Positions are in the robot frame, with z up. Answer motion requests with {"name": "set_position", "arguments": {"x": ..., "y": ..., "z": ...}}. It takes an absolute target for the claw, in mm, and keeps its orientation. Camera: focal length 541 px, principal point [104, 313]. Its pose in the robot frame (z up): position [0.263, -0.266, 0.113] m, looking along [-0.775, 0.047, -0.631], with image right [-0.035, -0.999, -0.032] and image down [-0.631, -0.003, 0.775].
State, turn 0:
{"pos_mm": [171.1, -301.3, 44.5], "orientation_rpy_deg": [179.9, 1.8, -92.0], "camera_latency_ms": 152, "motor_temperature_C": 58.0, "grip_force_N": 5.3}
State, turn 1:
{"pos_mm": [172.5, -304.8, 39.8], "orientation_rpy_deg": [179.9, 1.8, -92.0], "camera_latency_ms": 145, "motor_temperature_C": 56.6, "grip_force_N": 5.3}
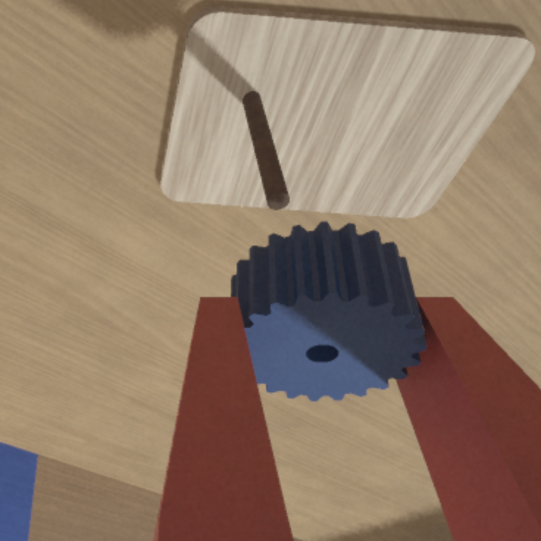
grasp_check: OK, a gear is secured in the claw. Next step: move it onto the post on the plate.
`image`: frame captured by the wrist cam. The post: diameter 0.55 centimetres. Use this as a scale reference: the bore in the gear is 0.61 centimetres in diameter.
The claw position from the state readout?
[172.5, -304.8, 39.8]
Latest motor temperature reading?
56.6 C
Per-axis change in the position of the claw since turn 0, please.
[1.4, -3.5, -4.7]
